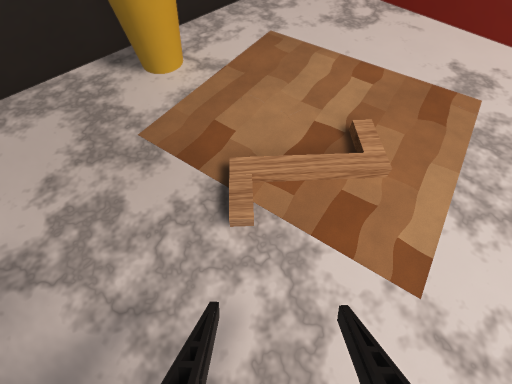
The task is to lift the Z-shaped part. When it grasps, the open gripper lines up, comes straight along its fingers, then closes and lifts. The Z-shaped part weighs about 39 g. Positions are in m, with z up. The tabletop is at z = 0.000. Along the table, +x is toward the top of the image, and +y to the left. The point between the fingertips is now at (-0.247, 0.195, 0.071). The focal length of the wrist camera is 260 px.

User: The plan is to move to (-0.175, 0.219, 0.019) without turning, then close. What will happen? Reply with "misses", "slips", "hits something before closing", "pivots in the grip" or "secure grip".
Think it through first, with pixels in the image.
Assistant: Open fingertips: (202, 220) and (273, 222)
Their height above the table: 0.019 m
Way in: clear.
Between the pads: nothing. They close 0.007 m short of it.
Answer: misses

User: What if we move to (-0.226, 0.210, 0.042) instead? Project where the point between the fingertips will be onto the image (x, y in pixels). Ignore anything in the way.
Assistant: (248, 280)

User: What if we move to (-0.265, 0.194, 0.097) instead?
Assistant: (290, 356)

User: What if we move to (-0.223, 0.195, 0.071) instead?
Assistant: (276, 261)

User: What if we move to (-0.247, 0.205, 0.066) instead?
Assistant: (256, 312)

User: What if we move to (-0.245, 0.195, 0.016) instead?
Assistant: (272, 321)

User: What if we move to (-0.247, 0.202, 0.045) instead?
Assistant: (261, 318)

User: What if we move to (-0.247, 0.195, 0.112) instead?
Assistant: (287, 291)

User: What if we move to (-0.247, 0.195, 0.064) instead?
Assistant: (277, 313)
